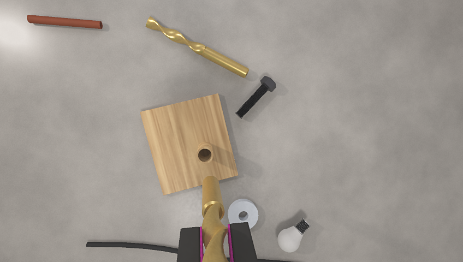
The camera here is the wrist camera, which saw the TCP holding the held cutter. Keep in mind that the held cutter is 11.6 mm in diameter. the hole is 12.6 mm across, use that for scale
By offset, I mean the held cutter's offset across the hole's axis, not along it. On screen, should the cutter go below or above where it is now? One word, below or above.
above
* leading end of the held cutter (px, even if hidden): (210, 183)
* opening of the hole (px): (204, 155)
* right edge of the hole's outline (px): (211, 155)
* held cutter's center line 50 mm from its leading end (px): (213, 211)
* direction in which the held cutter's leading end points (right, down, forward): [-0.11, -0.08, 0.99]
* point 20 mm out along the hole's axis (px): (204, 159)
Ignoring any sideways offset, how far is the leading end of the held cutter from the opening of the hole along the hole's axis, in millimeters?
Hard to tell from nearly end-on: probably 34 to 58 mm. A look from the side would settle it.
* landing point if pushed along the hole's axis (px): (209, 166)
